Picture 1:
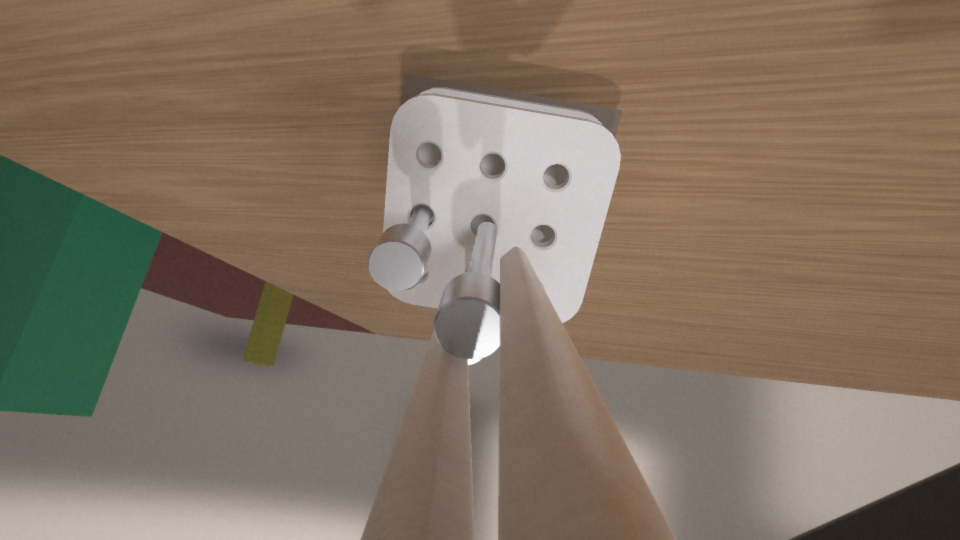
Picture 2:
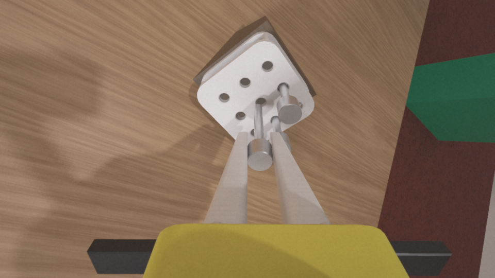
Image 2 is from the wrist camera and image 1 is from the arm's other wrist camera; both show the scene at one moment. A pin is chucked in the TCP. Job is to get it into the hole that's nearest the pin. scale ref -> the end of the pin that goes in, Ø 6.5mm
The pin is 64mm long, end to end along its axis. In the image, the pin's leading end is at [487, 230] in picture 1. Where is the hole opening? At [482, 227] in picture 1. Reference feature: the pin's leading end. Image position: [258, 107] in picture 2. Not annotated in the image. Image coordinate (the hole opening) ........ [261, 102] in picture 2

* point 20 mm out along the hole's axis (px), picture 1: [478, 249]
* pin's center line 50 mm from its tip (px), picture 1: [474, 300]
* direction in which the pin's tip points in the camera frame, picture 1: [0.07, -0.40, 0.91]
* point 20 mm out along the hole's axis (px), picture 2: [262, 115]
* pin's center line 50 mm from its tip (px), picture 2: [259, 147]
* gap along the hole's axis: 8.3 mm
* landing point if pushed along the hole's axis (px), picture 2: [257, 102]
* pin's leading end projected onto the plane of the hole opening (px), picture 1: [488, 222]
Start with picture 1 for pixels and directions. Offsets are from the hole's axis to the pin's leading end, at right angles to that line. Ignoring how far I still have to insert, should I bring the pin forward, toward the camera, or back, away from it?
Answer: I should bring it back.
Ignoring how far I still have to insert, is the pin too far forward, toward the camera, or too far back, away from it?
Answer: It's too far forward.
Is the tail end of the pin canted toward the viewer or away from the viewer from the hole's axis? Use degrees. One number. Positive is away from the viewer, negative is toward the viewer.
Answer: -1
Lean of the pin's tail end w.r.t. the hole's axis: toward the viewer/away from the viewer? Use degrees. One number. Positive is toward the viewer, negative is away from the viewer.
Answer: 1
